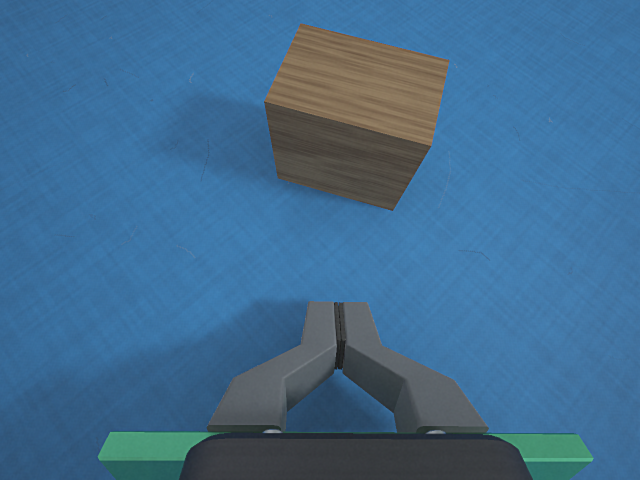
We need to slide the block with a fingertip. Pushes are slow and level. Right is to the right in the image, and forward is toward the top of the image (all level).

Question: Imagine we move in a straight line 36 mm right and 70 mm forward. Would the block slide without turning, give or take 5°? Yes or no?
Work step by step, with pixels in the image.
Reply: The push goes from [336, 317] to [413, 157].
In the image, it goes mostly up.
The center of mass is at [351, 127]. Projected to the push's height, it's at [348, 146].
The push's line passes right of the center of mass.
Pushing up, right of the center of mass, turns it counterclockwise.
Answer: No
